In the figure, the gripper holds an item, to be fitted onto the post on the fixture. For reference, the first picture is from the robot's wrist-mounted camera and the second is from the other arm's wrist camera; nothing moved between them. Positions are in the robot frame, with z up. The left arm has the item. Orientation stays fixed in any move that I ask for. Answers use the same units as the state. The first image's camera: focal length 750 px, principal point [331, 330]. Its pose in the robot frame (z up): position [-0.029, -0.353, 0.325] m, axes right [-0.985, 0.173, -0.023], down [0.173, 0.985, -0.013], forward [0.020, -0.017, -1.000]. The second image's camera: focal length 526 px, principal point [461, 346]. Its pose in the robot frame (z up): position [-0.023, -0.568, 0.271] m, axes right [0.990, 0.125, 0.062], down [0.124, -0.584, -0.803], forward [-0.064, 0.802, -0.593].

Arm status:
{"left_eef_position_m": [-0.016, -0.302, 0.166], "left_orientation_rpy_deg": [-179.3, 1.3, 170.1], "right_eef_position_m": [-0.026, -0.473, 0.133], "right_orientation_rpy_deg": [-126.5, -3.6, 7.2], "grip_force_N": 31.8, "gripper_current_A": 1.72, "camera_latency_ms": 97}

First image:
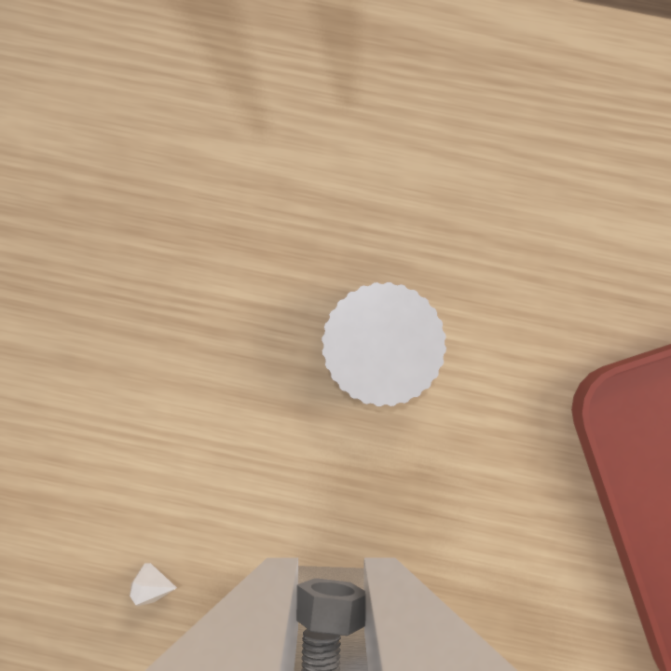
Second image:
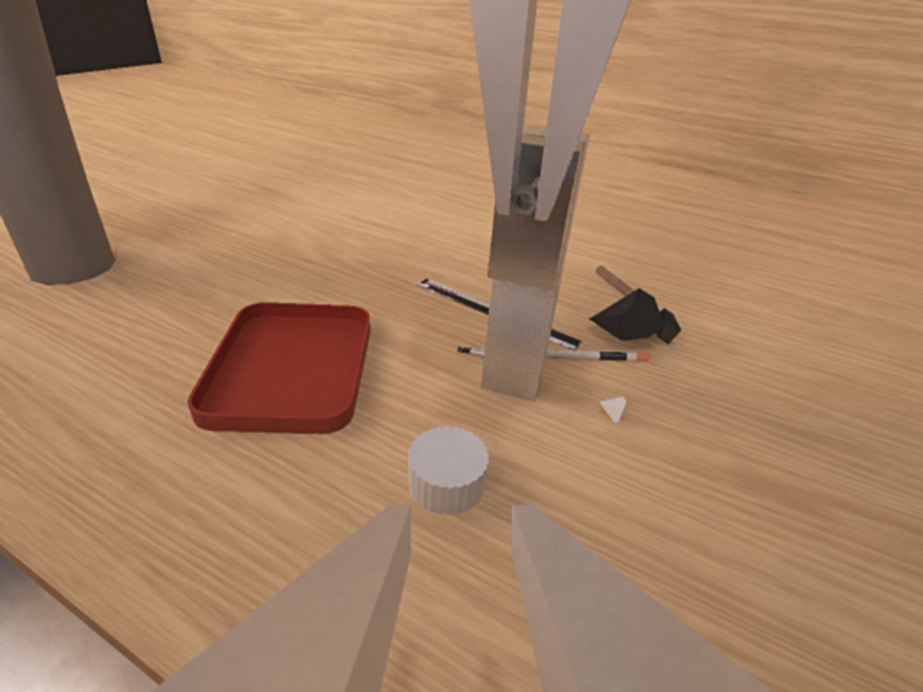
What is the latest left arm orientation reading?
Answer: [-179.3, 1.3, 170.1]

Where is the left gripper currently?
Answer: [-0.016, -0.302, 0.166]

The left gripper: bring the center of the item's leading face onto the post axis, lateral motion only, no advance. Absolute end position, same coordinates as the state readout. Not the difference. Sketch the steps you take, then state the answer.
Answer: Now at [-0.016, -0.302, 0.166]
Move by [0.001, 0.000, 0.000]
x: -0.016 + 0.001 = -0.015
y: -0.302 + 0.000 = -0.302
z: 0.166 + 0.000 = 0.166
So: [-0.015, -0.302, 0.166]
